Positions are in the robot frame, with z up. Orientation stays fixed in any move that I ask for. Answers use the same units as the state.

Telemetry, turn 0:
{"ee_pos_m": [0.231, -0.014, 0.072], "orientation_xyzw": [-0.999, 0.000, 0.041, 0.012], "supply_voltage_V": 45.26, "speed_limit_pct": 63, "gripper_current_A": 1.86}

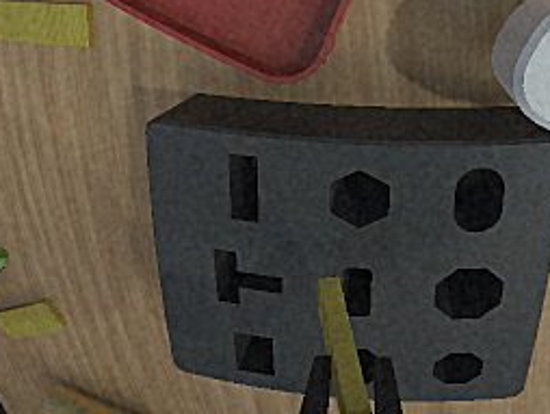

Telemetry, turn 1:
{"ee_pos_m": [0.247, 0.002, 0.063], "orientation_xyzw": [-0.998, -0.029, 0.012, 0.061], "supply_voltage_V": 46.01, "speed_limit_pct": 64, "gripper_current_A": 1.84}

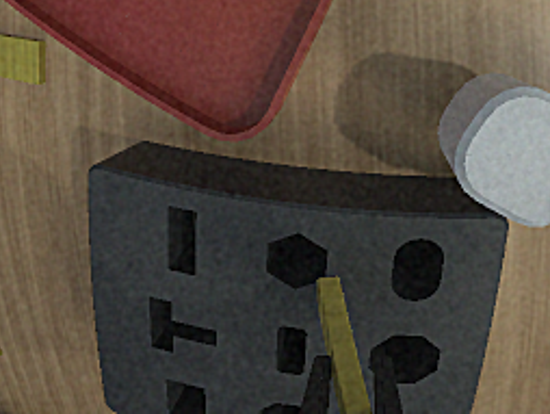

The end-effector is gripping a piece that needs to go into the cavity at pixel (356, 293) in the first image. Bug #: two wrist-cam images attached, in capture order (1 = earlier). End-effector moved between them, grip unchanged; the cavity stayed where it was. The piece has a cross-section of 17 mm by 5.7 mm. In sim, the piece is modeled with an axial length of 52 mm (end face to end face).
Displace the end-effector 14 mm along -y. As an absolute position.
[0.247, -0.012, 0.063]
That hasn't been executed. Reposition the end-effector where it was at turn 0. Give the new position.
[0.231, -0.014, 0.072]
